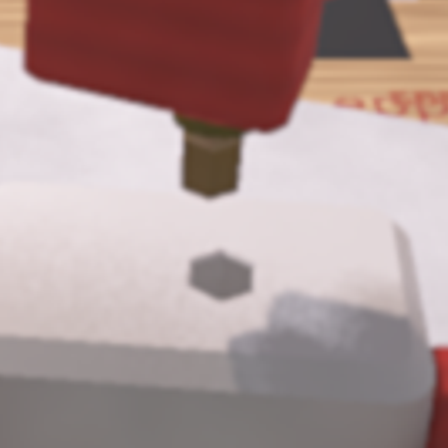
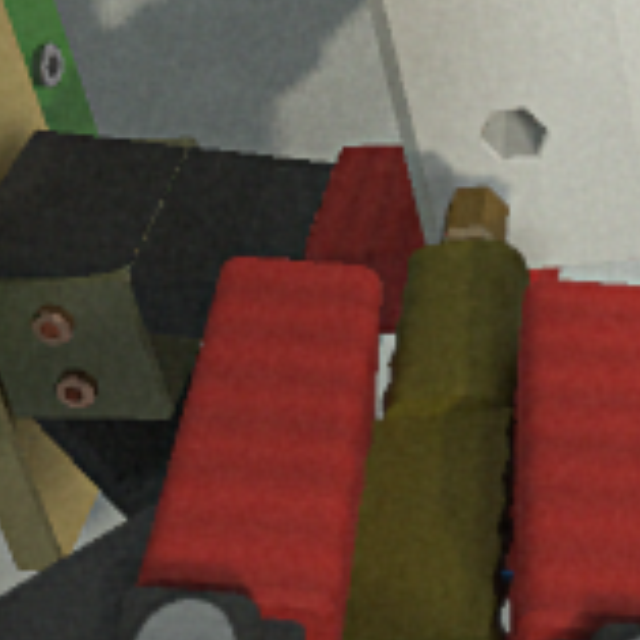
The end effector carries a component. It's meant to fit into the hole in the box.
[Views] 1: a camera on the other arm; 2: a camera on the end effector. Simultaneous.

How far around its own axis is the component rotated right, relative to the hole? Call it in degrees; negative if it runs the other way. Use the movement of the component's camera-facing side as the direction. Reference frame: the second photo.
-2
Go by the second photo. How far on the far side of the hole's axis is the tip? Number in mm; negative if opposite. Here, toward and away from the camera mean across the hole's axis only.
-1.0
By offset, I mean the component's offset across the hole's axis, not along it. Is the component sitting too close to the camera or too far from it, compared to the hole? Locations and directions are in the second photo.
Too close
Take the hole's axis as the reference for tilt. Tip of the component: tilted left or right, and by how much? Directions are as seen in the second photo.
Right by 2°
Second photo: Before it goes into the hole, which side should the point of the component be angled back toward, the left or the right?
It should be angled back toward the left.
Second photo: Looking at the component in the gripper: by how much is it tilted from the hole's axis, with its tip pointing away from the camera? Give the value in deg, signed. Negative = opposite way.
-1
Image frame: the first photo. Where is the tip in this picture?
[209, 180]
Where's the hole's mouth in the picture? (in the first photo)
[222, 274]
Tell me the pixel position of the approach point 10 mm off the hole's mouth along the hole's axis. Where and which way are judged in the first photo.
[231, 161]
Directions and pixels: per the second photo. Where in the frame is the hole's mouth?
[513, 136]
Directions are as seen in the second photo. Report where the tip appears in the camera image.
[477, 207]
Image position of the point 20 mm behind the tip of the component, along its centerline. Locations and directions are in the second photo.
[445, 443]
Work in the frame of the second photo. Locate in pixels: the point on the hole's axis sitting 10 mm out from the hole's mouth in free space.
[507, 225]
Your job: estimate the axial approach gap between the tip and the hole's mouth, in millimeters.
9.6
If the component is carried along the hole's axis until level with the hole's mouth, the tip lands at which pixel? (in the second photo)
[486, 122]
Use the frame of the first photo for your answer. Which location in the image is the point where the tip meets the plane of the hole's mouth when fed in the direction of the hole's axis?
[200, 291]
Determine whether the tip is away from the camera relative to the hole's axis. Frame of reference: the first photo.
no
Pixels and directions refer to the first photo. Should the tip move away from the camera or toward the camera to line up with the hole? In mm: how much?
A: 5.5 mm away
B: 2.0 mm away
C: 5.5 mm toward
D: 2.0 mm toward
B
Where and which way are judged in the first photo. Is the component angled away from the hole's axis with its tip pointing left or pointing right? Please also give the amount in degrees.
0°
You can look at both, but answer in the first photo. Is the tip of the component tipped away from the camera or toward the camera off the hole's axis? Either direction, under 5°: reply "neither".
neither
